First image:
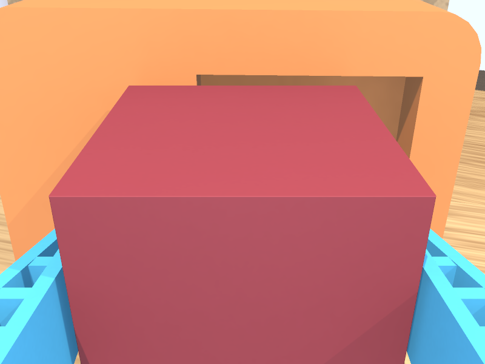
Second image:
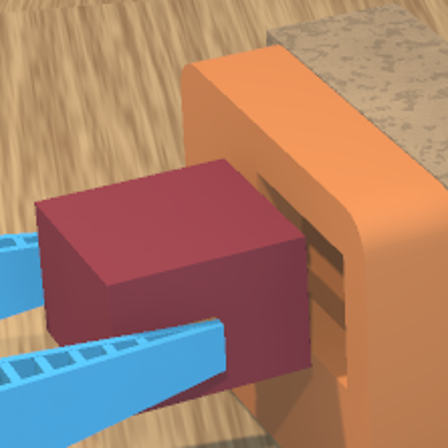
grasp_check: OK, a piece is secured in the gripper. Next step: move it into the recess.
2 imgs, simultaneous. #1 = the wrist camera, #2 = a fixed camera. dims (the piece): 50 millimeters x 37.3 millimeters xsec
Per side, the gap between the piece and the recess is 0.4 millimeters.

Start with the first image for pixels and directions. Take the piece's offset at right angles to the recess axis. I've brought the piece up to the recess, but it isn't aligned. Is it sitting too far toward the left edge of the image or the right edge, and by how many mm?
The left edge, 15 mm

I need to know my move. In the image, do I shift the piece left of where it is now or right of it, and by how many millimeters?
Right of it, 15 mm

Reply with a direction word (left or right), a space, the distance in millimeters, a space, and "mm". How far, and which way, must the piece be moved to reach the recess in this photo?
right 15 mm
